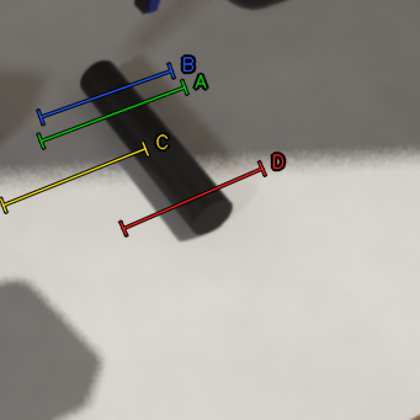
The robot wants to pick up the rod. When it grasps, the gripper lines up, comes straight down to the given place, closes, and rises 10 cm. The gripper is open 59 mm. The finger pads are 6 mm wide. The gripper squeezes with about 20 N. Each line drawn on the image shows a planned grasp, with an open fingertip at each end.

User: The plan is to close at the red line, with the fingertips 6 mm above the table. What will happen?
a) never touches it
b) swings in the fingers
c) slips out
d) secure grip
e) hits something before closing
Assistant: d
